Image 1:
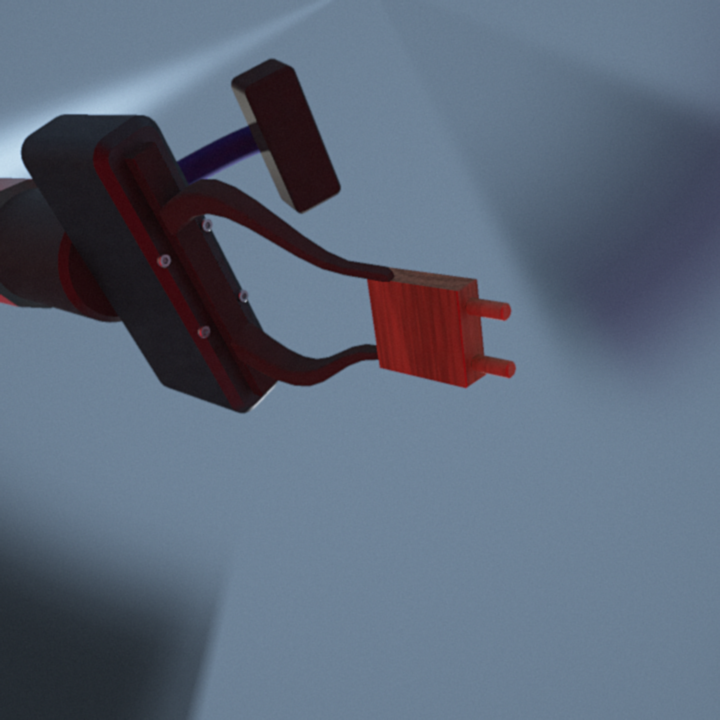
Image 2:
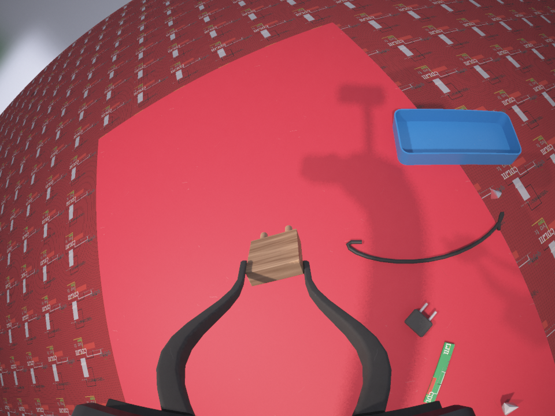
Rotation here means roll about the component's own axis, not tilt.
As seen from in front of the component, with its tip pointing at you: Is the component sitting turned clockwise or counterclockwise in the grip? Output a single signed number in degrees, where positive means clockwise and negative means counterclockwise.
18

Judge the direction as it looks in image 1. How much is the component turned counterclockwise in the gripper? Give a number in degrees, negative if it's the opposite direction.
-18

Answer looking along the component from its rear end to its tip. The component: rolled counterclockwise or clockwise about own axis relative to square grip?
Counterclockwise

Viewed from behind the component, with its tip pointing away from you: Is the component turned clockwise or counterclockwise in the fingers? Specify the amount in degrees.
Counterclockwise, 18 degrees
